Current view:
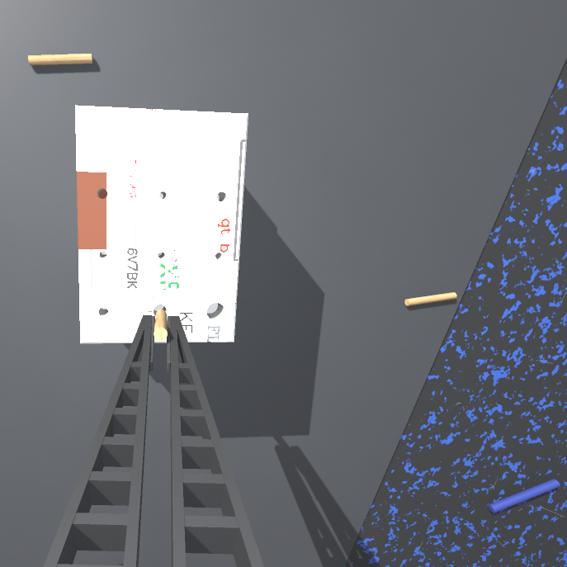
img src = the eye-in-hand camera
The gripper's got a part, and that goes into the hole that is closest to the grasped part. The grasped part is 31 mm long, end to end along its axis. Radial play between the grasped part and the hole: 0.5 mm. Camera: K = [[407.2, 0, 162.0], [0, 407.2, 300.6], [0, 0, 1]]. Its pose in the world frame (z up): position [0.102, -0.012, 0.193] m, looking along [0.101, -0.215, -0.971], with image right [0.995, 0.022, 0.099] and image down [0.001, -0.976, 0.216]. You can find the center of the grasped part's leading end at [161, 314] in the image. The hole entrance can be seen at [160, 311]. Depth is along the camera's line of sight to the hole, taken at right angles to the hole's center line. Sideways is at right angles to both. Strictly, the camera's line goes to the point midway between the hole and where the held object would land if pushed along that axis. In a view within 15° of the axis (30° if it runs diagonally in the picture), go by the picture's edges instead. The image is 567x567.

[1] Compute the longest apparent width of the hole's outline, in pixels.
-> 13
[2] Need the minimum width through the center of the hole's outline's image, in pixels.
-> 13
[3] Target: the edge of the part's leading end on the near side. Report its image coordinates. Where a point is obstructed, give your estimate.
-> [159, 309]
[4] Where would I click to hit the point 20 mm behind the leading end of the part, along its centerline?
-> [160, 326]
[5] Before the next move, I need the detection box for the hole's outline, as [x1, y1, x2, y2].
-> [153, 305, 166, 318]
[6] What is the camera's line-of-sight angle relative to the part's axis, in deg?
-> 11.2
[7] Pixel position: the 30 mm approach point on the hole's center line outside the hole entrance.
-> [168, 333]
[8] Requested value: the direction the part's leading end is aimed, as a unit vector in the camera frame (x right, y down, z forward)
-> [0.00, -0.16, 0.99]
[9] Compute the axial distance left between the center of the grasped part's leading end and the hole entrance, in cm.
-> 0.37
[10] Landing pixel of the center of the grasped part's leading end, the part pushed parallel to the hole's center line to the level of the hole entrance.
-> [160, 312]
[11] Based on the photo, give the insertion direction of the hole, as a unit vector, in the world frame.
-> [0.00, 0.00, -1.00]
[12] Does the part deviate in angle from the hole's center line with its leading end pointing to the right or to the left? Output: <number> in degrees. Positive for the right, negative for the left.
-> +4.3
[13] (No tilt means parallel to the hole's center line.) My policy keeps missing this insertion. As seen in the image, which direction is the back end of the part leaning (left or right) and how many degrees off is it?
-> Left, 4.3 degrees
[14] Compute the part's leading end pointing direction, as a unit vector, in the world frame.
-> [0.10, -0.06, -0.99]
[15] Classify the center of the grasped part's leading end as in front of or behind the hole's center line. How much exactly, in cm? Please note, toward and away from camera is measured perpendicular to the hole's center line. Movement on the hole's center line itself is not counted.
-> 0.03 cm behind
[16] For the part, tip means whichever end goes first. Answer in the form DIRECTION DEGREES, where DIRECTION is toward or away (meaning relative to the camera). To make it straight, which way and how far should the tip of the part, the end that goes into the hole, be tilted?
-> toward 5.1
